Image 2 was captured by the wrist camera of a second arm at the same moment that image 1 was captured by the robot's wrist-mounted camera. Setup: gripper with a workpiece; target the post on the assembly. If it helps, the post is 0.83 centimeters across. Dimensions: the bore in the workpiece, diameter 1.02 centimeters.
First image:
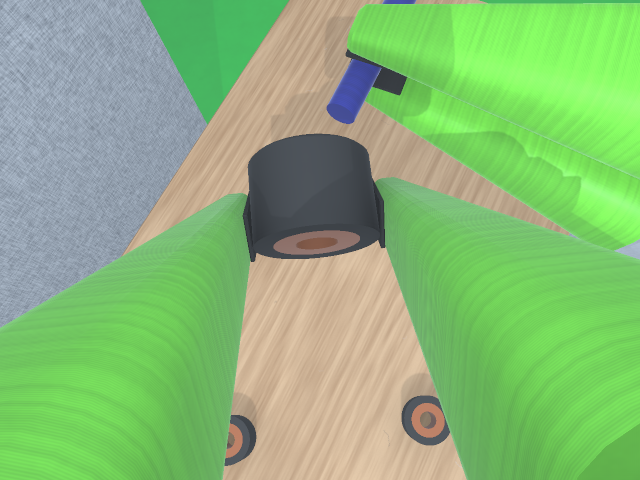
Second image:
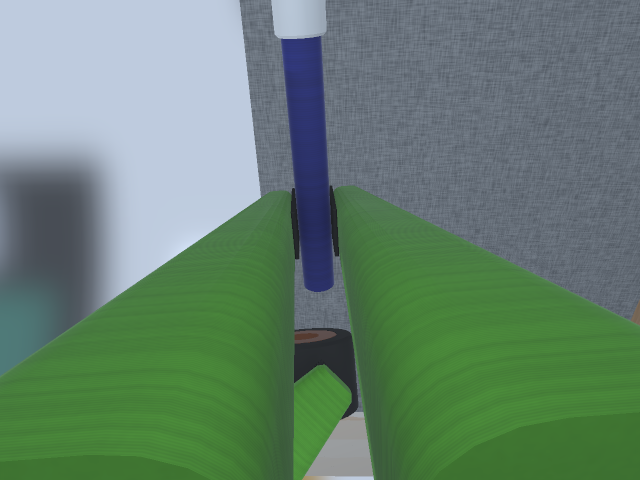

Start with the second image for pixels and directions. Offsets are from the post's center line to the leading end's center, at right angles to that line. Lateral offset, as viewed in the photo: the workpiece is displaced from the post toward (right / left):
Left

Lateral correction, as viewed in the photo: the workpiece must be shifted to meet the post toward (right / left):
Right

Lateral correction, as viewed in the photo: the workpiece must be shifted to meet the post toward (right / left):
Right

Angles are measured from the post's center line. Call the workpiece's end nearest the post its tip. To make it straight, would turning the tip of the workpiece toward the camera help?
Yes
